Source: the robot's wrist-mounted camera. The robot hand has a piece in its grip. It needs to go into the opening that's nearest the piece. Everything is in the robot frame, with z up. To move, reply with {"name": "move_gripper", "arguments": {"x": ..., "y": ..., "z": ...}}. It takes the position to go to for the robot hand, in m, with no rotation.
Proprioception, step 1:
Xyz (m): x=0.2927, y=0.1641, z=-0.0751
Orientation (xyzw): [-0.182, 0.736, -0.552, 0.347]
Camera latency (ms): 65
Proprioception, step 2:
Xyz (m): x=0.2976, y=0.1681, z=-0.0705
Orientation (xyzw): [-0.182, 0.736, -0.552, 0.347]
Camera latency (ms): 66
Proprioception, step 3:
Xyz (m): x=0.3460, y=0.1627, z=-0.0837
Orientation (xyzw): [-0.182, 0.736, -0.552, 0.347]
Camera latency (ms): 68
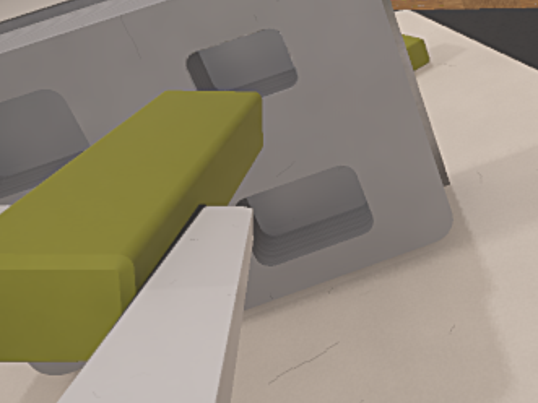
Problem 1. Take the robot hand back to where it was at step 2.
{"name": "move_gripper", "arguments": {"x": 0.2976, "y": 0.1681, "z": -0.0705}}
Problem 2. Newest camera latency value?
68 ms
